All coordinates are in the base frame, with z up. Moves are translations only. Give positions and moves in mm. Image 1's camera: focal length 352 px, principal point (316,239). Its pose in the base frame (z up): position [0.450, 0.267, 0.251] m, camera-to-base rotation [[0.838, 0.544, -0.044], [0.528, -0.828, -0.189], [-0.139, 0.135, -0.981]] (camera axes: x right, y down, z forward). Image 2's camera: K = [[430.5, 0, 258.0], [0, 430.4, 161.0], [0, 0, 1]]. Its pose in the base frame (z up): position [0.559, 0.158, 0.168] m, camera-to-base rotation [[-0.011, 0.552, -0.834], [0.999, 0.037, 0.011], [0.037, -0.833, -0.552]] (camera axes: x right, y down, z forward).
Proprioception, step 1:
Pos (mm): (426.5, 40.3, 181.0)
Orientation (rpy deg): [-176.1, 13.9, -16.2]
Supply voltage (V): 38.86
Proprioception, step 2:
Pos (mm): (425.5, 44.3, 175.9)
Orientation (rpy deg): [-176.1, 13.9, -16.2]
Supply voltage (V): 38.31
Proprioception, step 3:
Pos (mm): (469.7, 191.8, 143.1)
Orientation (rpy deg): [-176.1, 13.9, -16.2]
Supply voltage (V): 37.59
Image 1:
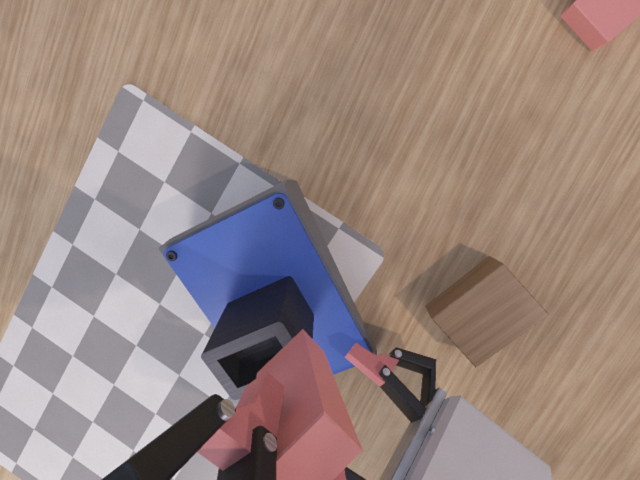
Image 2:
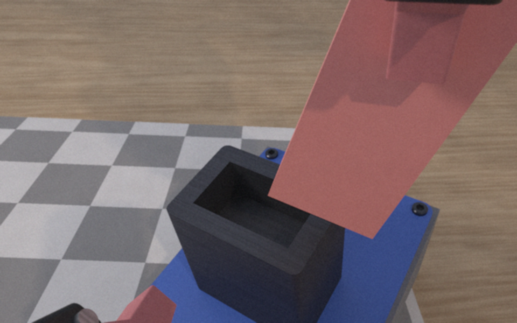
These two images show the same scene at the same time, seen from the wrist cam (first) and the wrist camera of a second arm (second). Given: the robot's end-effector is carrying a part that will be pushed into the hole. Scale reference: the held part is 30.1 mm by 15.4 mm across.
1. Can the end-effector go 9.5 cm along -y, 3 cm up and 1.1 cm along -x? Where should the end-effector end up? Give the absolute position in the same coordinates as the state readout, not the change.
(458.7, 96.8, 173.1)
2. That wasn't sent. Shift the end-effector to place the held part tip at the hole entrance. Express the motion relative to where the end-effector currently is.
(-13.8, -18.9, -12.3)
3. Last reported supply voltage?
37.59 V
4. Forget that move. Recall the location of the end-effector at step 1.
(426.5, 40.3, 181.0)
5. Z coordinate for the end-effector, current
143.1 mm
